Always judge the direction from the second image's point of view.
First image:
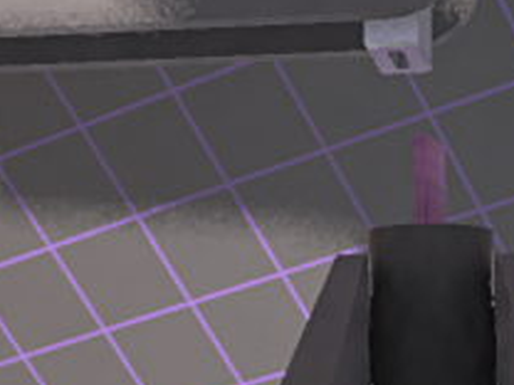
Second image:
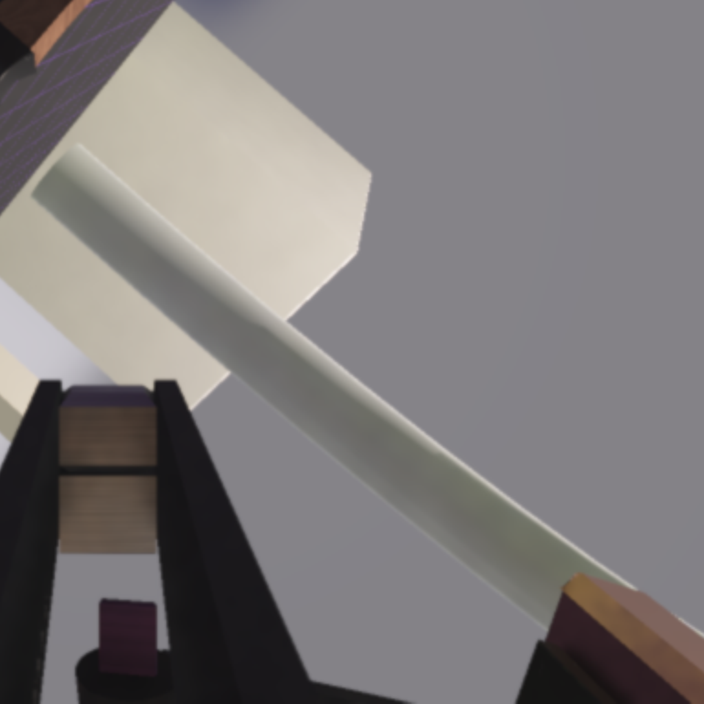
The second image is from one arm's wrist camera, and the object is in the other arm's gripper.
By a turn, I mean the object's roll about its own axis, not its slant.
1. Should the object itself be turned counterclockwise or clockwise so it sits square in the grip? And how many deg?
counterclockwise, 15 deg
